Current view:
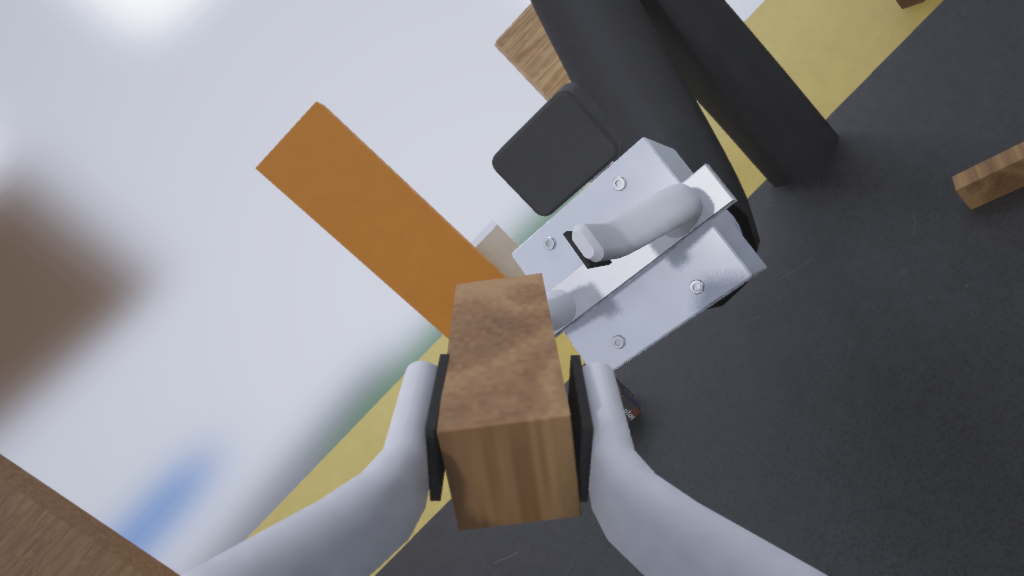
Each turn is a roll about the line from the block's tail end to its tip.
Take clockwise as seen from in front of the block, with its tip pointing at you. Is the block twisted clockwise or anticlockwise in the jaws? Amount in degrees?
clockwise, 8°
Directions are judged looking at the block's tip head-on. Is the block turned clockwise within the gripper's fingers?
yes
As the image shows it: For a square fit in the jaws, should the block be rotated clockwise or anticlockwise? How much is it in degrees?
clockwise, 8°
